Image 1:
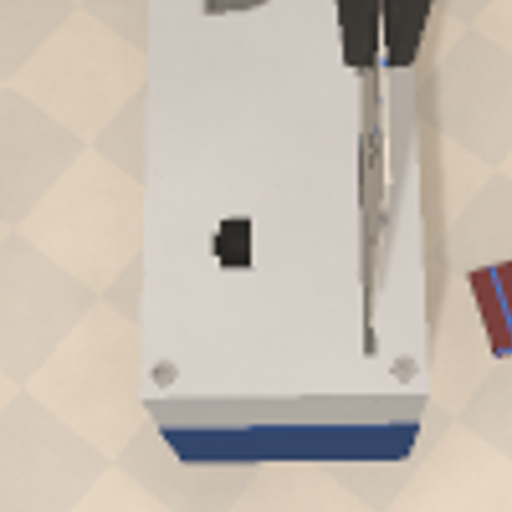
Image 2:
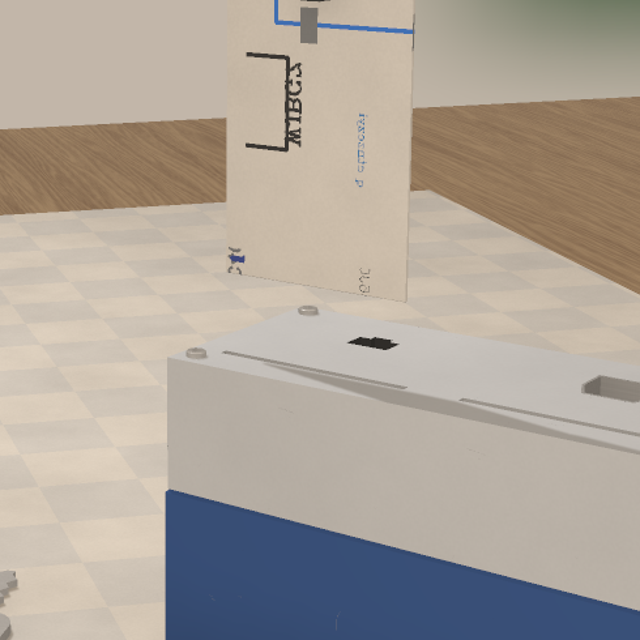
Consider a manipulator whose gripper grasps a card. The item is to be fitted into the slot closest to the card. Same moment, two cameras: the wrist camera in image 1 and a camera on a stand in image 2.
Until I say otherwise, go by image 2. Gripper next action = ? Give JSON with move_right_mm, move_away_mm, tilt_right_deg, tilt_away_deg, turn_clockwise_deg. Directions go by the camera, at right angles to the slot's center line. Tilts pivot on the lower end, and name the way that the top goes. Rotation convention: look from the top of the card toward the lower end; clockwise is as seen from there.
{"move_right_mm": -0.2, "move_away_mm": -0.4, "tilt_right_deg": 0, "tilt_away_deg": 0, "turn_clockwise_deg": 0}

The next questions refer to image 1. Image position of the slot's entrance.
(366, 240)

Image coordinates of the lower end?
(366, 208)

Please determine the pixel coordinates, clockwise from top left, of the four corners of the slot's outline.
(357, 132), (367, 132), (375, 355), (364, 355)

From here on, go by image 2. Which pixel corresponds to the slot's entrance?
(311, 369)

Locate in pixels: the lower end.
(313, 286)

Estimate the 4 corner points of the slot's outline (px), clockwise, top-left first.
(220, 352), (226, 350), (408, 387), (403, 389)

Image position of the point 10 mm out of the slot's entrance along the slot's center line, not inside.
(312, 332)

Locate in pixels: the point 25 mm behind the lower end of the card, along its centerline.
(315, 191)

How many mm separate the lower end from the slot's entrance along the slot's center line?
22.1 mm

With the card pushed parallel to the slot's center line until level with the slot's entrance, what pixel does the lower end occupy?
(312, 368)

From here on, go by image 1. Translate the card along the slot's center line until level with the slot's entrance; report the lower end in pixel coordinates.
(364, 240)

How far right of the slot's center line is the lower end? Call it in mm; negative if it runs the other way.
-0.5
